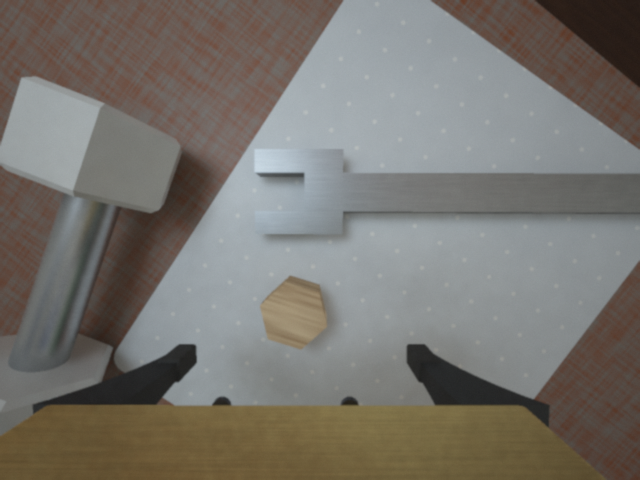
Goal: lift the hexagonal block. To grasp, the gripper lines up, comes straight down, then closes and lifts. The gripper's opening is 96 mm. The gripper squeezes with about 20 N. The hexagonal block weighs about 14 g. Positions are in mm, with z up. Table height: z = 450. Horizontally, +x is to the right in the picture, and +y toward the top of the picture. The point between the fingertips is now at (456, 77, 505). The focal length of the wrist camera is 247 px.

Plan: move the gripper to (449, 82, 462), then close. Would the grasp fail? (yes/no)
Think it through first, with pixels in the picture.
Open fingertips: (219, 311) and (372, 311)
Their height above the table: 12 mm
Way in: clear.
The fingers overlap it by 8 mm from their tips.
Width at the pads: 38 mm
Once gripped, the pads press on it about 10° from head-on.
Weight: about 14 g
Center of mass: (295, 310), 0 mm horizontally from the middle of where it's gripped
The pads can hold that.
Answer: no
